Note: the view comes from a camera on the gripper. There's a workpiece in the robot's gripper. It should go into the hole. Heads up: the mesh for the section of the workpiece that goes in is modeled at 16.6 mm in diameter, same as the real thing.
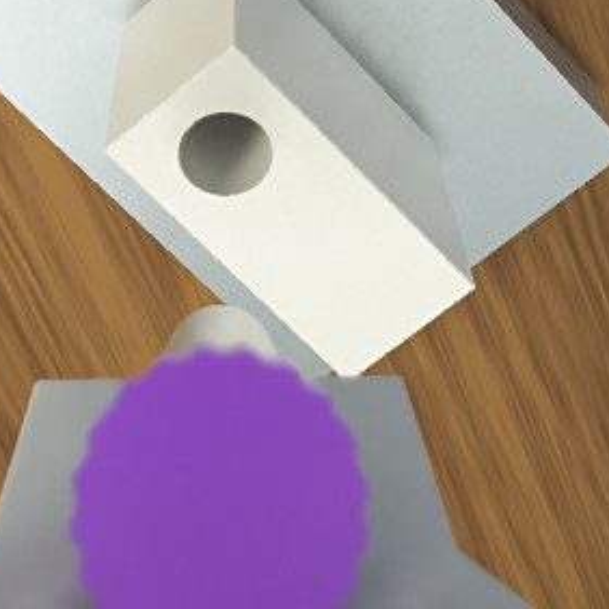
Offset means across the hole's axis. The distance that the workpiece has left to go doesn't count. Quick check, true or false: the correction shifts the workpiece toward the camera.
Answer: False
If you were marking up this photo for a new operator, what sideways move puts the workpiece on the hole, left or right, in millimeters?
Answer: Right, 1.0 mm
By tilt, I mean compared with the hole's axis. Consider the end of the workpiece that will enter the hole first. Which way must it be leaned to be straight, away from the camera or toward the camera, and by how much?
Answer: Toward the camera, 34°
